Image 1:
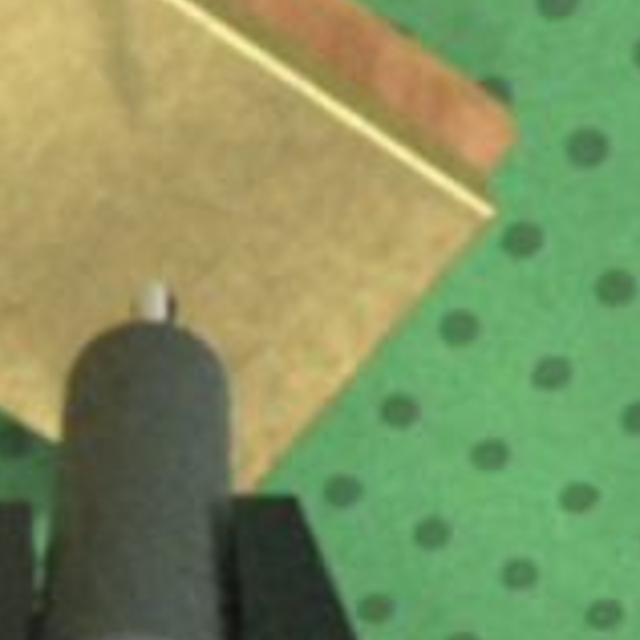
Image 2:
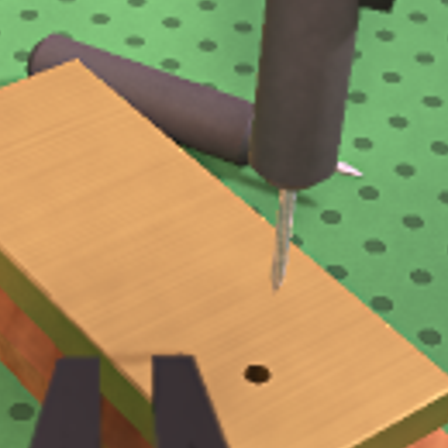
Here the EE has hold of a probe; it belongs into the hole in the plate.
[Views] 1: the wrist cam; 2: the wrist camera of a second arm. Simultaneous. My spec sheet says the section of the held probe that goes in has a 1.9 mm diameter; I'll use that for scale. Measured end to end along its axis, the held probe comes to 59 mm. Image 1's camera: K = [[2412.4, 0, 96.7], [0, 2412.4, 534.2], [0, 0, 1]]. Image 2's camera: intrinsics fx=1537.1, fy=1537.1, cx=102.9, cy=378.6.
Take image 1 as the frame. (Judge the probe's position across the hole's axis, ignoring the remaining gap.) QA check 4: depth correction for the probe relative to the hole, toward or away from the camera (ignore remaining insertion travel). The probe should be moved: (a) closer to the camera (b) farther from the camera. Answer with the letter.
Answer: b
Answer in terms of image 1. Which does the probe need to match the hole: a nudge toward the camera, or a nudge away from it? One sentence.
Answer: It needs a nudge away from the camera.
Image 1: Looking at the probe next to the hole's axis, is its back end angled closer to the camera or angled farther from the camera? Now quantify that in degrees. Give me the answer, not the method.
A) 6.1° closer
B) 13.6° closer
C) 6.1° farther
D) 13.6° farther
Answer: A
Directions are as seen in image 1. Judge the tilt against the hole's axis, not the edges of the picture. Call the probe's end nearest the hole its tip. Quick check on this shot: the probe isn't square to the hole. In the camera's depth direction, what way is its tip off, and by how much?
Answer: Away from the camera, 6.1°
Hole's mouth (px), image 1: [153, 309]
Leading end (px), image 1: [152, 281]
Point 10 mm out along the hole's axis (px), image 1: [157, 378]
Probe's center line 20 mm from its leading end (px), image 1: [146, 402]
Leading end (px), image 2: [275, 293]
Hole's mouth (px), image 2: [257, 374]
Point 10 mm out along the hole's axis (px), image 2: [266, 316]
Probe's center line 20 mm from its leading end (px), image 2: [293, 154]
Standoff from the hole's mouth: 8 mm
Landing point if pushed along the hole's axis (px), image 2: [267, 338]
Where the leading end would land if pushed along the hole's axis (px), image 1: [150, 229]
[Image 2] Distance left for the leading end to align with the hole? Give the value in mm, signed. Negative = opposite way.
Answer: +1
